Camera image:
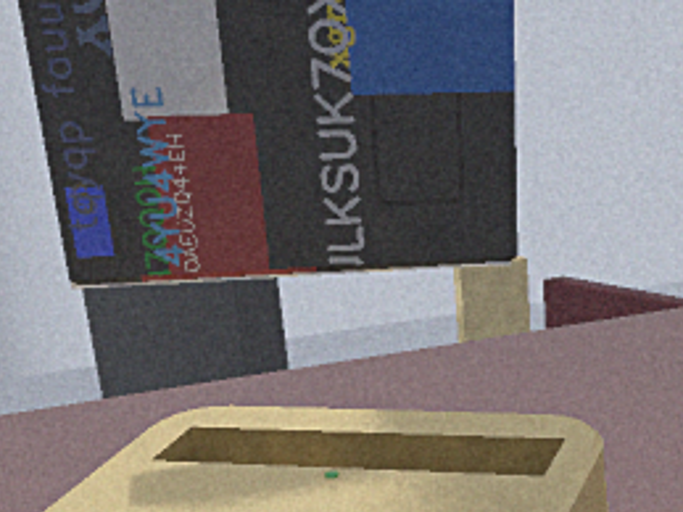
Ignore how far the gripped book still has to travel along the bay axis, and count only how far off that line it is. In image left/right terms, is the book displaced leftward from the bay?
Yes

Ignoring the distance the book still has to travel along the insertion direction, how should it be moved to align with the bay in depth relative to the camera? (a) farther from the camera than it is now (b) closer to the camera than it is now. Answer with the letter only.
b

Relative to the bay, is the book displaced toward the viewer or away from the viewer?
Away from the viewer

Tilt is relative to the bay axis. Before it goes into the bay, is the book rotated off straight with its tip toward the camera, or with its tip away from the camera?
It's rotated with its tip toward the camera.

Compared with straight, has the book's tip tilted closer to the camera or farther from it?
Closer to the camera.

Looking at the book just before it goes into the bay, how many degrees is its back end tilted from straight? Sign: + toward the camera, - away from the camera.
-2.6°

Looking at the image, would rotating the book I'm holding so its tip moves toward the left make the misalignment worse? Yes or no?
Yes
